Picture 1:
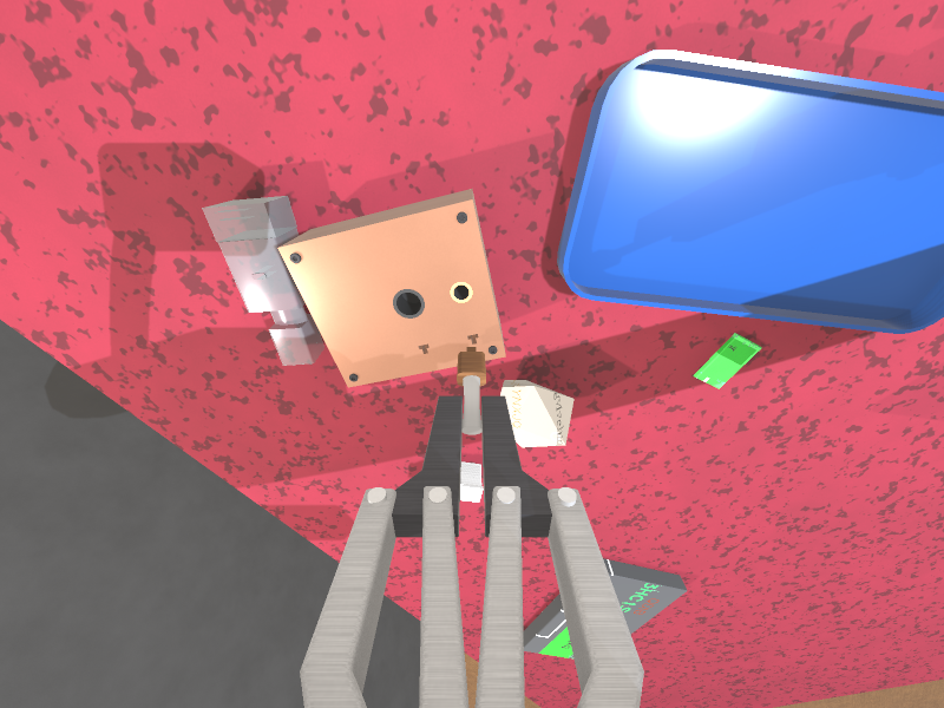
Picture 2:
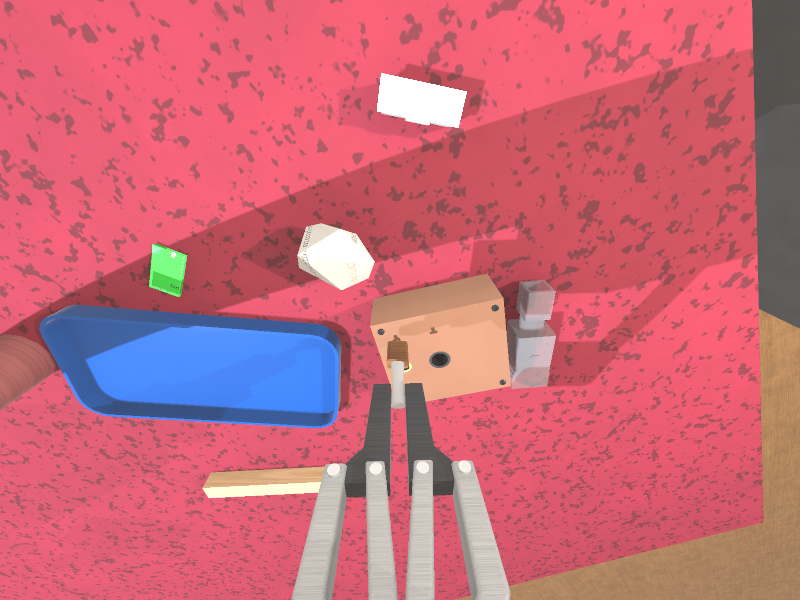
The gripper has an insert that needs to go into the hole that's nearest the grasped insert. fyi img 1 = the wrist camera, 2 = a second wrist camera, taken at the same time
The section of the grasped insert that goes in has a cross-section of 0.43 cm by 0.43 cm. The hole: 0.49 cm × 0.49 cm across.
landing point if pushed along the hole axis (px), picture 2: x=397, y=334
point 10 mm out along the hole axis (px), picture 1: x=473, y=350
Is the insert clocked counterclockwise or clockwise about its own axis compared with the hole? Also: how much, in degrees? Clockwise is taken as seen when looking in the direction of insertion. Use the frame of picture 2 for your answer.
Hard to tell from this view: probably between 32 degrees clockwise and 3 degrees counterclockwise. A closer look or another angle would help.
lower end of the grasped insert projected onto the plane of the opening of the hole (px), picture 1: x=471, y=345
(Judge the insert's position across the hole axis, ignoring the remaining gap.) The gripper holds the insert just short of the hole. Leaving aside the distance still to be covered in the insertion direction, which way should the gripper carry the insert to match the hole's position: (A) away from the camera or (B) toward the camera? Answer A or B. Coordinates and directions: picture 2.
A
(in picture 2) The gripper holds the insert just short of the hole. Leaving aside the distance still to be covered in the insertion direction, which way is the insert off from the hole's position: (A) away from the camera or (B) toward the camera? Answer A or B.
B
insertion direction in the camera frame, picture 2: [-0.02, -0.48, 0.88]
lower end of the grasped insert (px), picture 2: x=397, y=339
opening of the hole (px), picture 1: x=473, y=339
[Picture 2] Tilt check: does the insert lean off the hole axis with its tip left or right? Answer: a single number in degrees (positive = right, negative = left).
0
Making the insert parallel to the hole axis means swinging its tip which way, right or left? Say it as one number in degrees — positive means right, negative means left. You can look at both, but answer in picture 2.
0
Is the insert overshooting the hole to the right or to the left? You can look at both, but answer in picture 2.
right
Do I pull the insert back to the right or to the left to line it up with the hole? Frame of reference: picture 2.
left
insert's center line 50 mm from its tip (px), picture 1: x=471, y=425
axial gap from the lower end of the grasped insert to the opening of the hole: 5.4 mm
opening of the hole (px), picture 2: x=395, y=338
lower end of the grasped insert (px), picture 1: x=471, y=350
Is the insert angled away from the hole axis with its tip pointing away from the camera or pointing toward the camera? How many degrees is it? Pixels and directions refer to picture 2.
away, 1 degree
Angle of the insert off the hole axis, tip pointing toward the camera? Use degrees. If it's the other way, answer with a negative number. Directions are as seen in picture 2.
-1
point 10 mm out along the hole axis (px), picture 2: x=395, y=348
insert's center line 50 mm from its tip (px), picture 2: x=398, y=401
